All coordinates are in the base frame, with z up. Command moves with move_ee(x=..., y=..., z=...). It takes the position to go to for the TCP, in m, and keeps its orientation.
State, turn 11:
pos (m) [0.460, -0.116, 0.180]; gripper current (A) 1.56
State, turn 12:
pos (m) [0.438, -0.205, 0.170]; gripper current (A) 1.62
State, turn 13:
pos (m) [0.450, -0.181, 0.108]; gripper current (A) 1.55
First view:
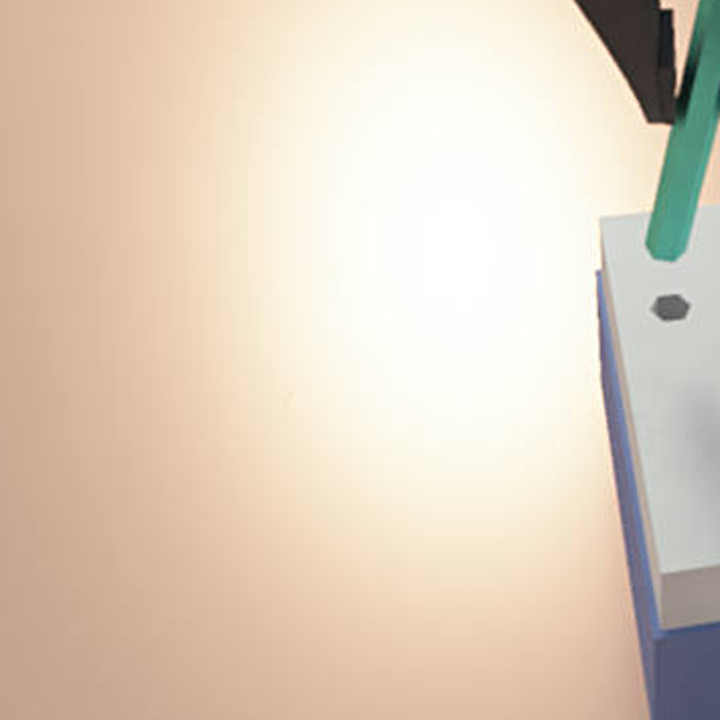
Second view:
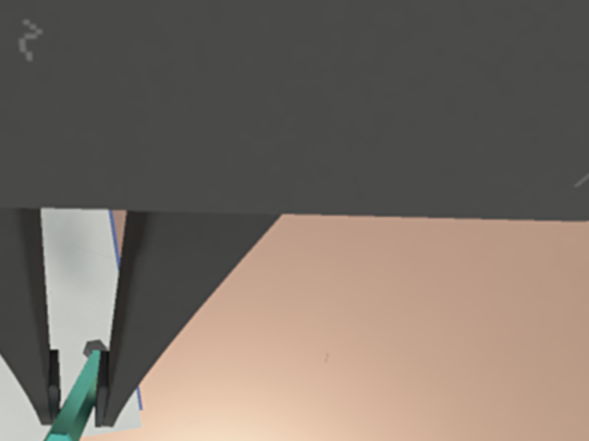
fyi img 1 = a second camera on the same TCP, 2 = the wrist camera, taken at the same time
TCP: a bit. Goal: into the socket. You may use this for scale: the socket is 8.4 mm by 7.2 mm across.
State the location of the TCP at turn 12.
[0.438, -0.205, 0.170]

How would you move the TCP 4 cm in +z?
move_ee(x=0.450, y=-0.181, z=0.148)
